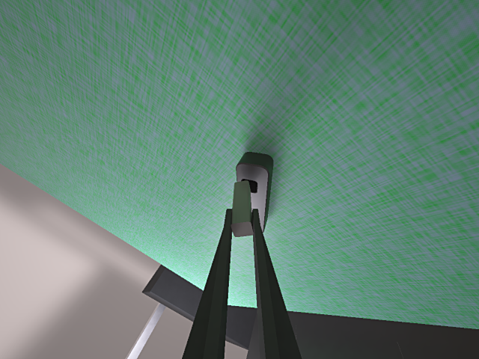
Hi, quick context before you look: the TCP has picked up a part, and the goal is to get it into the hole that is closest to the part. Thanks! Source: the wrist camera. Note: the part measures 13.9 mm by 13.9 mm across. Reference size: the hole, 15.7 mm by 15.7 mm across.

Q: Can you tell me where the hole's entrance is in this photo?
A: [249, 186]

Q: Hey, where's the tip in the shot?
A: [242, 187]

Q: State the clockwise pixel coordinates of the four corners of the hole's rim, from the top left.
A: [241, 178], [257, 181], [256, 193], [242, 190]

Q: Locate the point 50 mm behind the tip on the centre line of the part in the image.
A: [242, 228]

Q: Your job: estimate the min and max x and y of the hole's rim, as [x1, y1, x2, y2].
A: [241, 178, 257, 193]

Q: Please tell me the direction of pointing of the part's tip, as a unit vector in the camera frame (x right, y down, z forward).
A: [0.02, -0.53, 0.85]

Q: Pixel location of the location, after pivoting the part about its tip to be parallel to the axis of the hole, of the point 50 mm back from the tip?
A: [219, 232]

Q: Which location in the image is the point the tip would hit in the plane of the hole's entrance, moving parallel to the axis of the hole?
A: [244, 182]

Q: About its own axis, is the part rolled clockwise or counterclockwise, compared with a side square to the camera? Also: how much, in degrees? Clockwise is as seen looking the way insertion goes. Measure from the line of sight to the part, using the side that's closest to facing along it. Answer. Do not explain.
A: Counterclockwise, 11°

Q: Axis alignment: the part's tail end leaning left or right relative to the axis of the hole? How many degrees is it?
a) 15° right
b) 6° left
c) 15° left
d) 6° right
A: a

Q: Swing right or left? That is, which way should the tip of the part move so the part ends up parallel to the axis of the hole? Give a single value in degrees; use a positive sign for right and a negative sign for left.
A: 15

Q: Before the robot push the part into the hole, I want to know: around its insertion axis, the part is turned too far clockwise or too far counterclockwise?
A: Too far counterclockwise

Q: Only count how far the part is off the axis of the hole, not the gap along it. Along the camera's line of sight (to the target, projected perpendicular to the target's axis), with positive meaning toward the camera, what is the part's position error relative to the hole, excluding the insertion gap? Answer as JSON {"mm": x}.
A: {"mm": 2}

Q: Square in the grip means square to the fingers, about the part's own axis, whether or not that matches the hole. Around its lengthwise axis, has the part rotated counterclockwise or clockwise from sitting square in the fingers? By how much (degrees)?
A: Counterclockwise, 10°

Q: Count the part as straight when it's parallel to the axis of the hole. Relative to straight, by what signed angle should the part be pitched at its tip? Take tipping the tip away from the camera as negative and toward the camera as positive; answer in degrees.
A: +15°

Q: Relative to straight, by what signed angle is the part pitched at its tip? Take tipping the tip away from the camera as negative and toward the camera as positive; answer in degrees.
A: -15°

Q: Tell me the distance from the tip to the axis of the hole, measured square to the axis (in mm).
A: 6 mm
